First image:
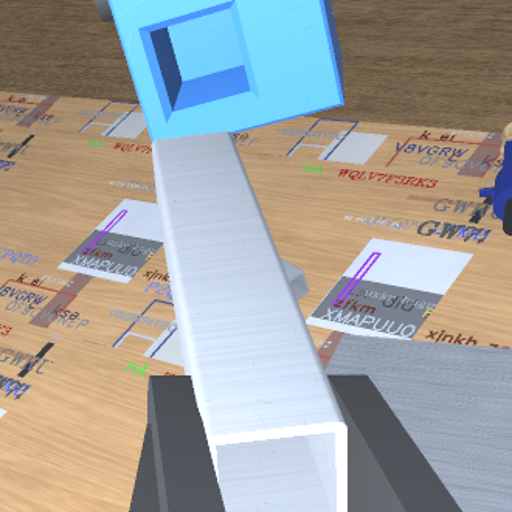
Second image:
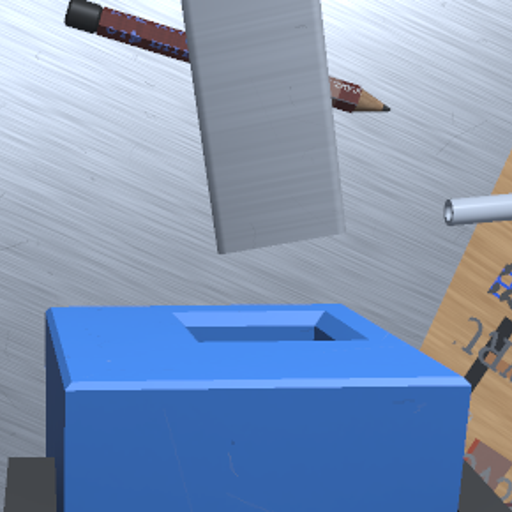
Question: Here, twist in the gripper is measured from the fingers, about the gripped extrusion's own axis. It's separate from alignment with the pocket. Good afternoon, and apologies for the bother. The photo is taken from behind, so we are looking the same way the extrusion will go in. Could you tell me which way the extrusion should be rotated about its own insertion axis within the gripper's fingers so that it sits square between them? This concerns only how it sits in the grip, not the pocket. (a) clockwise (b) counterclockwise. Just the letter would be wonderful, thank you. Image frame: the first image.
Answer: a
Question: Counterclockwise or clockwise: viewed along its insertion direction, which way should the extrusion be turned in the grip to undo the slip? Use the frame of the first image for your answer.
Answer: It should be turned clockwise in the grip.
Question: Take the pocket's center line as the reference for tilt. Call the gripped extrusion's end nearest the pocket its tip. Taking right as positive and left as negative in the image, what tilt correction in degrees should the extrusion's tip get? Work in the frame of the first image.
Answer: 9.3°
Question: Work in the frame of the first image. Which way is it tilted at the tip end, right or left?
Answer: left
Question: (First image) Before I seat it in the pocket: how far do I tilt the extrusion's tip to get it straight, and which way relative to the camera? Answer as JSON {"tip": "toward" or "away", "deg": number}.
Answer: {"tip": "toward", "deg": 5.8}
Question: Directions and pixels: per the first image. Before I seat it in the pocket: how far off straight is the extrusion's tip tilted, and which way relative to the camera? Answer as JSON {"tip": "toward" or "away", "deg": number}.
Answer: {"tip": "away", "deg": 5.8}
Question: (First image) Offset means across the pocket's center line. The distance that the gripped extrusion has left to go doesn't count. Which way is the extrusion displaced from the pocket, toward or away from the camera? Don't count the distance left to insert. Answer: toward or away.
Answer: away
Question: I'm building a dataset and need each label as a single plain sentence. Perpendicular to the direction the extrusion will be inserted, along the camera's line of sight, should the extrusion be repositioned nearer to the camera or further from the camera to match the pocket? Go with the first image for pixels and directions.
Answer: It should be repositioned nearer to the camera.
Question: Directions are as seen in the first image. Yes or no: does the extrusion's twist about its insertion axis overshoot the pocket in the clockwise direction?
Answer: Yes
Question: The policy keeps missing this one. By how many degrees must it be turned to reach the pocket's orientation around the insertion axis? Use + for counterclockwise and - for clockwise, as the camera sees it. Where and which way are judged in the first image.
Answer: 11.2°
